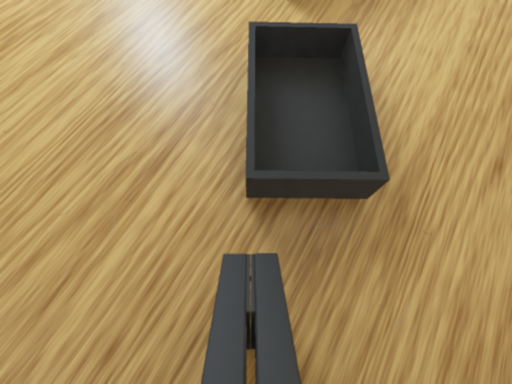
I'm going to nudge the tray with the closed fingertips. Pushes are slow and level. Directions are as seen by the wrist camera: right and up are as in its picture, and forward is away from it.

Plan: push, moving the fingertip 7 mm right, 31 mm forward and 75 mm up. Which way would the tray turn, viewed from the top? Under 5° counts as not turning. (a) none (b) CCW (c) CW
c

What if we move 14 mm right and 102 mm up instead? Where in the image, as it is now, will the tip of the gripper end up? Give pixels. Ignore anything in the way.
(284, 30)

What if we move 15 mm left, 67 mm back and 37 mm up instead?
(148, 175)
